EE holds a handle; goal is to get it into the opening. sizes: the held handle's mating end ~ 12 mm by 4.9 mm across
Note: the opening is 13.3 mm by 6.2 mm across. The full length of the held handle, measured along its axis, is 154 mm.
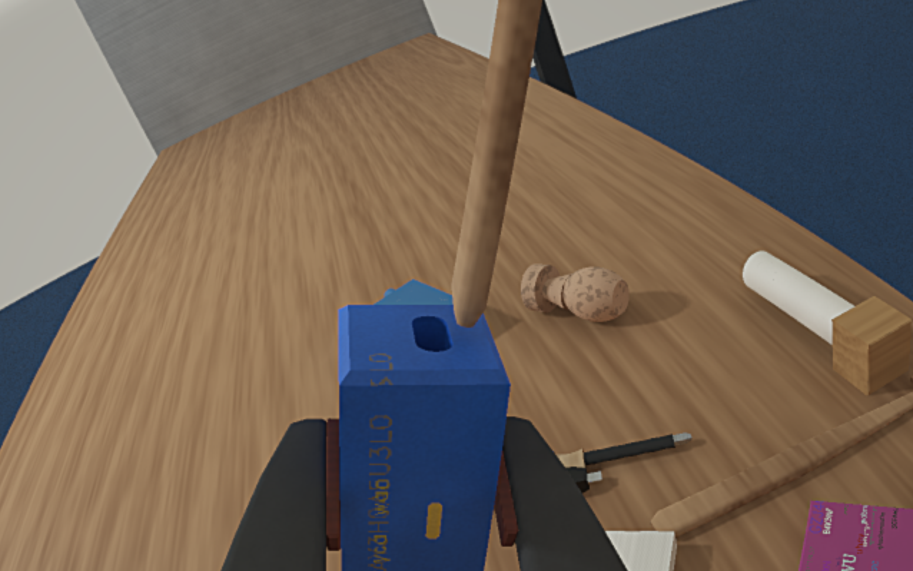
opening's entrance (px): (431, 333)
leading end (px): (464, 317)
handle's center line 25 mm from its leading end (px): (490, 173)
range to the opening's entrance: 12.6 cm
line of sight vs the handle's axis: 66 deg
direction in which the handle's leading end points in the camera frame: [-0.11, 0.84, 0.53]
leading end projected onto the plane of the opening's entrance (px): (462, 333)
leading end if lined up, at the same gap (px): (432, 317)

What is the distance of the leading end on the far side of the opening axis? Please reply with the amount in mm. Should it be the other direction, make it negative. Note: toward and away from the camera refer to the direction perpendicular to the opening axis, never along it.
0.8

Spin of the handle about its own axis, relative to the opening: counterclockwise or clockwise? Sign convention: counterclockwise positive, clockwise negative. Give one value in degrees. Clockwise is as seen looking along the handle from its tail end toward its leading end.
-2

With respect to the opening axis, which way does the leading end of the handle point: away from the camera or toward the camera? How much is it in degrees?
1 deg toward

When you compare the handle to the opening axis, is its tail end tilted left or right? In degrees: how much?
6 deg right

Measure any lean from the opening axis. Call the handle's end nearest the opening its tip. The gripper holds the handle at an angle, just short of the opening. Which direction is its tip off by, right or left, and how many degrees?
Left, 6 degrees

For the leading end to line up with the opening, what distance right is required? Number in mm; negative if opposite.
-5.2

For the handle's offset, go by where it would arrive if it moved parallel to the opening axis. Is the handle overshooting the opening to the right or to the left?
right
